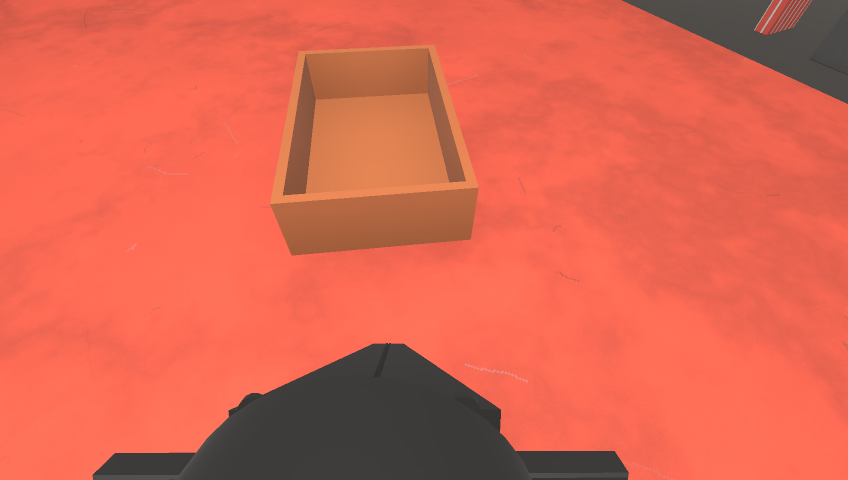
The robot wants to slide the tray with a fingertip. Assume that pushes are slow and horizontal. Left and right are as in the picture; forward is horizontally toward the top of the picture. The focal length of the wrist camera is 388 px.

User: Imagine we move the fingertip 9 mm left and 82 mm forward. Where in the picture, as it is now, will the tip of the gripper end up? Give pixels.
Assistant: [378, 183]

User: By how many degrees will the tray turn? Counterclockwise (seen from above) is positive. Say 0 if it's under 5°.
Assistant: 0
